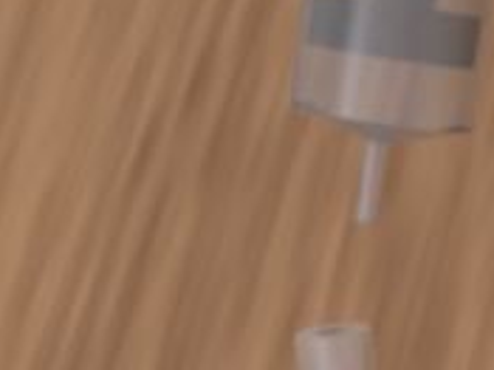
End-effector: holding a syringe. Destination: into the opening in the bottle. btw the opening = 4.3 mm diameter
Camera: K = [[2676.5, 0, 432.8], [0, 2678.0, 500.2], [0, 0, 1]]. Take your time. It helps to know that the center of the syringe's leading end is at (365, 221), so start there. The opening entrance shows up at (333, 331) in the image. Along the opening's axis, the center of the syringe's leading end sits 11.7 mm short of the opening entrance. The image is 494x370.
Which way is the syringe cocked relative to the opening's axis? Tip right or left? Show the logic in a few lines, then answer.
Tip at (365, 221)
20 mm back along its center line: (389, 59)
If it were straight, that would be at (346, 59)
The difference has a component of 42.4 px right
At about 8.21 px/mm, that's 42.4 / 8.21 = 5.2 mm
Its back end leans asin(5.2 / 20) = 15° that way, so its tip points left
So: Left

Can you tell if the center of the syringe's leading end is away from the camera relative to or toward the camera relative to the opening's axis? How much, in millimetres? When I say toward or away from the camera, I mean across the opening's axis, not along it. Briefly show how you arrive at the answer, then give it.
Tip at (365, 221), opening at (333, 331)
Gap along the axis ≈ 11.7 mm
Pushed straight in, it lands at (376, 314)
Its miss has a component of 11.5 px away from the camera
Scale that way ≈ 1.43 px/mm
Offset = 11.5 / 1.43 = 8.0 mm
So: 8.0 mm away
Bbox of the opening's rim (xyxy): [316, 327, 350, 335]
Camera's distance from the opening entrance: 32.6 cm
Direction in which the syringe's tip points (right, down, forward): [-0.15, 0.97, 0.20]
